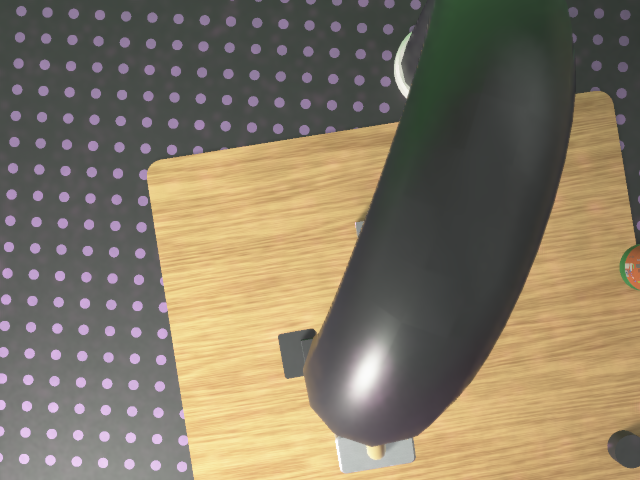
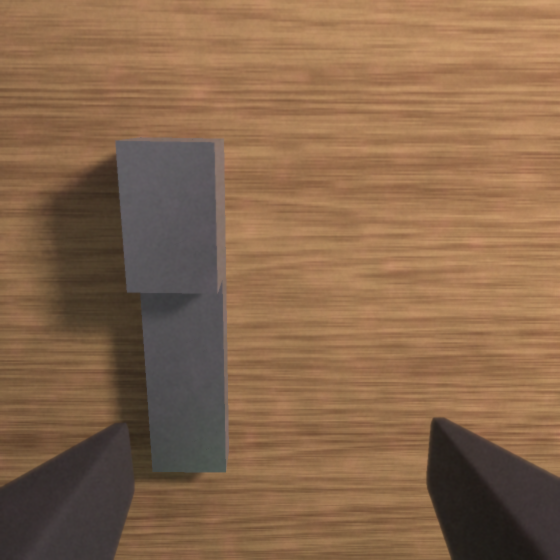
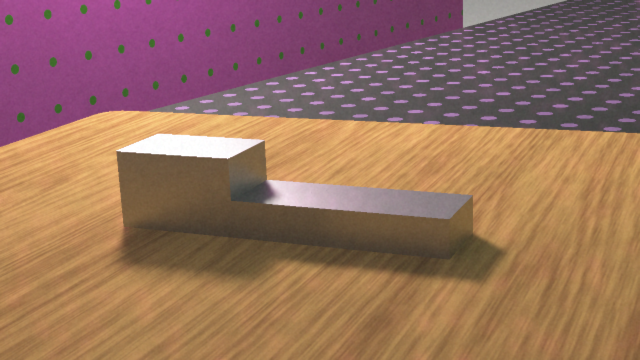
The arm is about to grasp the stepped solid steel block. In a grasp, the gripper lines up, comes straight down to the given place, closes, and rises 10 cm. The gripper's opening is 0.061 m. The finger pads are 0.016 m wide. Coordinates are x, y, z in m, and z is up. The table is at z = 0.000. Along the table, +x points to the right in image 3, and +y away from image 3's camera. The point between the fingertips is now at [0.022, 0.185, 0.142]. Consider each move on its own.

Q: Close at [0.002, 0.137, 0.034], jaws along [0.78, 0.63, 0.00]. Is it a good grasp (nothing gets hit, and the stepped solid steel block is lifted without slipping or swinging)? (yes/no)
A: no

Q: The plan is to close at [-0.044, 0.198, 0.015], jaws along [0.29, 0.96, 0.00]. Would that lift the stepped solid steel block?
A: No

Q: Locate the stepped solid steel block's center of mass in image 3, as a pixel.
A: [262, 197]
